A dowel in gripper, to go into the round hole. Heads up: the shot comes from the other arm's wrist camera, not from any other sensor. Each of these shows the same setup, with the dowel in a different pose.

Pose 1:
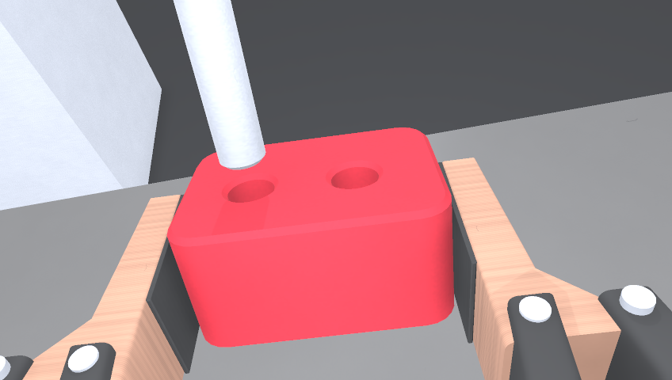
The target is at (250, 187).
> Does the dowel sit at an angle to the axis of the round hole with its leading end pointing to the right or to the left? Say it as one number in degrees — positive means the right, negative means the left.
0.3
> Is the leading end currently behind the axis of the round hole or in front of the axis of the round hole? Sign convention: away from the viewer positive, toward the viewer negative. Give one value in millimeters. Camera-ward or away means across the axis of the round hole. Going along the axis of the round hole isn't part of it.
0

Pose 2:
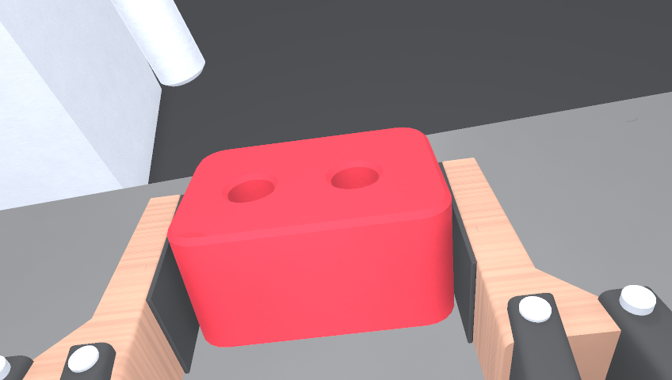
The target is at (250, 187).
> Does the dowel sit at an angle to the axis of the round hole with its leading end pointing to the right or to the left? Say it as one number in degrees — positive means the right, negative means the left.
12.5
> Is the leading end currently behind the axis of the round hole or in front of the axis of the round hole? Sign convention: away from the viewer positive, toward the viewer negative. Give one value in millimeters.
7

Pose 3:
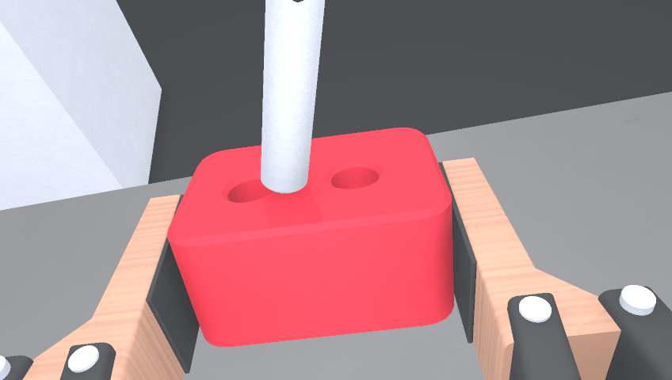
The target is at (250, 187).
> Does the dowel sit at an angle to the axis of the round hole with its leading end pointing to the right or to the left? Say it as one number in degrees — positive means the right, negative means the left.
-11.8
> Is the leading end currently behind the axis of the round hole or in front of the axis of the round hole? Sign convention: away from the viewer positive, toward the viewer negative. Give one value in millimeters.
-4
